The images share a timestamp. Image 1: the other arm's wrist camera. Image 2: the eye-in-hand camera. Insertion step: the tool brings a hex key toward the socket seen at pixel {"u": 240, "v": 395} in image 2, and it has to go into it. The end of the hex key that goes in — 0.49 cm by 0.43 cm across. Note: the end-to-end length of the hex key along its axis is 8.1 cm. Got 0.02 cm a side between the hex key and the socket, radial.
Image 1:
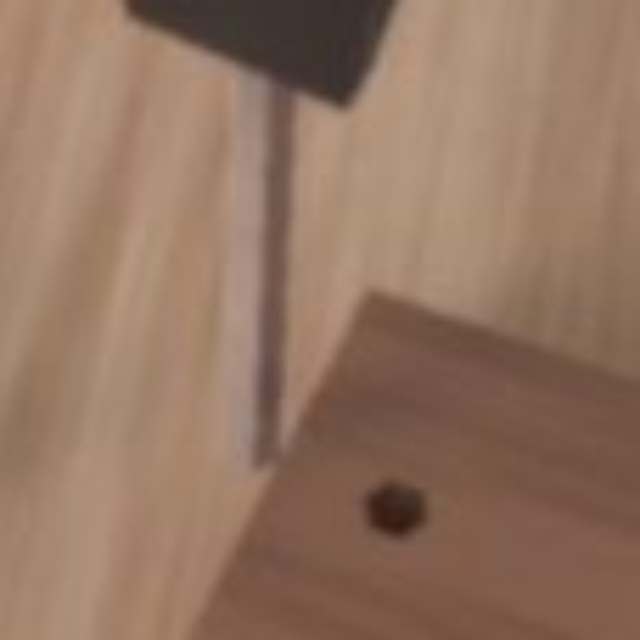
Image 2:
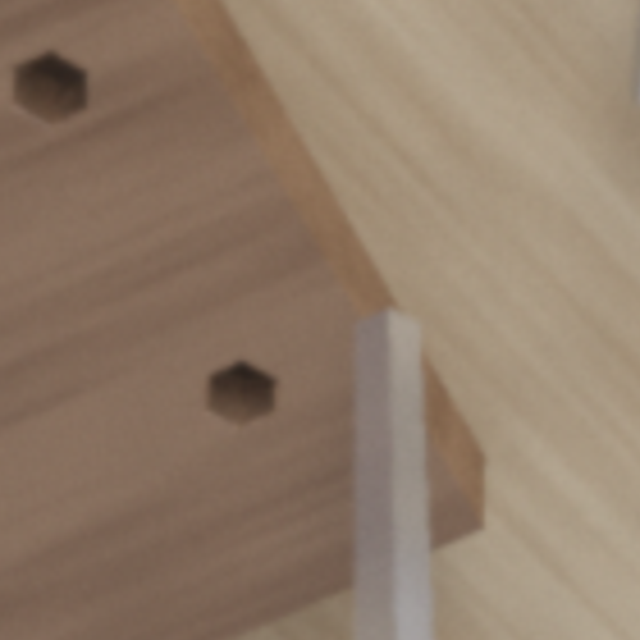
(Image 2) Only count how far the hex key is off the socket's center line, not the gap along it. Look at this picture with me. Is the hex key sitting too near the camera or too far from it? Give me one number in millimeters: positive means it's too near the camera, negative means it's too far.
+7 mm
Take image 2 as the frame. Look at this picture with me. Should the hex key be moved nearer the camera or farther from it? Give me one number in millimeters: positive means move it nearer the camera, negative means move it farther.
-7 mm
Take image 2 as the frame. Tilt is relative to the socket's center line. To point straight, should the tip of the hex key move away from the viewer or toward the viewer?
away
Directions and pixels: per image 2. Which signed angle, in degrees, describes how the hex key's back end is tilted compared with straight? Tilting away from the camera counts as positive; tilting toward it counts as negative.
+8°
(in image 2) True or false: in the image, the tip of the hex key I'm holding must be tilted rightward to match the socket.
True
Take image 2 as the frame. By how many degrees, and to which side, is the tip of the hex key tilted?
5° to the left
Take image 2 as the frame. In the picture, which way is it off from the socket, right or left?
right
